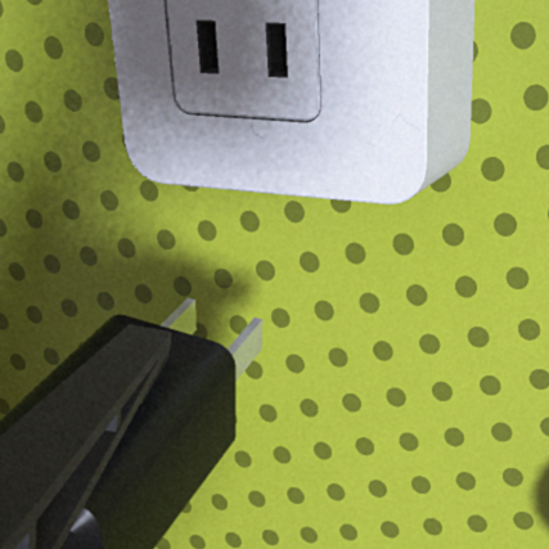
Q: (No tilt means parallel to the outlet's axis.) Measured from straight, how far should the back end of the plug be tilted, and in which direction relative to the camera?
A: 4.4°, toward the camera
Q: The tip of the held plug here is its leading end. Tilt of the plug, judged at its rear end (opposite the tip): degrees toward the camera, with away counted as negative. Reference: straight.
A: -4.4°
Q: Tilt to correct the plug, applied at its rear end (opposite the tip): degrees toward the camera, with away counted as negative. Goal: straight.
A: 4.4°
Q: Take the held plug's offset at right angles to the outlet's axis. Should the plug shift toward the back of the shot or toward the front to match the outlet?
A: Toward the front
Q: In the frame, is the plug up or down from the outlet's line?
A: It's down from the line in the frame.
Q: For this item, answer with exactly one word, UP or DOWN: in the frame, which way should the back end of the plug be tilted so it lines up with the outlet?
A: UP
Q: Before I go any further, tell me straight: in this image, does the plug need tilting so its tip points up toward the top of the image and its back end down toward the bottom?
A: No
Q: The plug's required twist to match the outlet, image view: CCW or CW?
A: CCW
